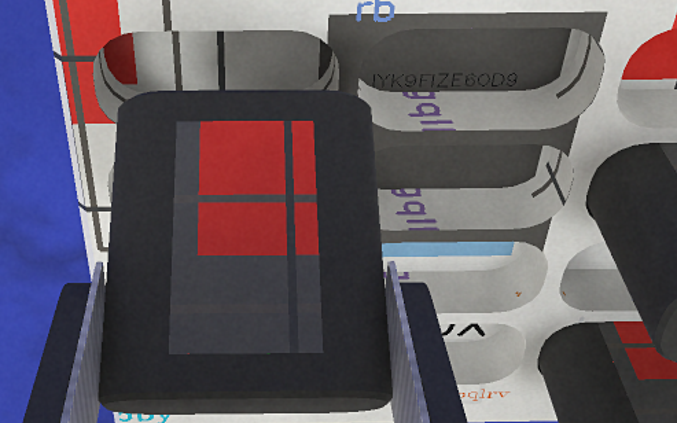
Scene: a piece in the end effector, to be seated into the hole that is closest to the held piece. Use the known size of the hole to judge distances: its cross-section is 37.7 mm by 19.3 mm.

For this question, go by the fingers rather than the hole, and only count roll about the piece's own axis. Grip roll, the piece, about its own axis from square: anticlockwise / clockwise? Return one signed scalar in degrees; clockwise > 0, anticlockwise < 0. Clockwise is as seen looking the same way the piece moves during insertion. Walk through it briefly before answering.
Across its leading end, its midline runs from (124, 115) to (364, 115)
Square in the fingers, that would run from (124, 116) to (364, 115)
So it's rolled about 0°
Answer: 0

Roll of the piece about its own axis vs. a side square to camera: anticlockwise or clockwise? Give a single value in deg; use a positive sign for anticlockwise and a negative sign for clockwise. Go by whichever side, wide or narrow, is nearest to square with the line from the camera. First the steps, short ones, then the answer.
Across its leading end, its midline runs from (124, 115) to (364, 115)
Square to the camera, that would run from (124, 116) to (364, 115)
So it's rolled about 0°
Answer: 0

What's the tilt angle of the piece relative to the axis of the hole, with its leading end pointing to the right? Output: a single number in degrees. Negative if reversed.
-1

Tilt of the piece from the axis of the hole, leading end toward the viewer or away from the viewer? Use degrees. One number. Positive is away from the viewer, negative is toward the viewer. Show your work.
If it were straight, the piece would be seen about 38° from end-on
It's seen about 65° from end-on
Its tail end leans 65 - 38 = 27° away from the viewer, so its leading end points toward the viewer
Answer: -27

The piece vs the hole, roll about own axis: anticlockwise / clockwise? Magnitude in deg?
Clockwise, 1°

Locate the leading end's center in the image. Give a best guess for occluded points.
(244, 115)

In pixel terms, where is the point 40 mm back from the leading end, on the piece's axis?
(246, 404)

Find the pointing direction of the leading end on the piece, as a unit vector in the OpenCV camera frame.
[-0.01, -0.90, 0.45]

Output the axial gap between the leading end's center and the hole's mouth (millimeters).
8.1 mm

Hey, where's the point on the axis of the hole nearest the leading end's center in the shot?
(215, 116)

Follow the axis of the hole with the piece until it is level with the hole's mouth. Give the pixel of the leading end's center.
(244, 83)
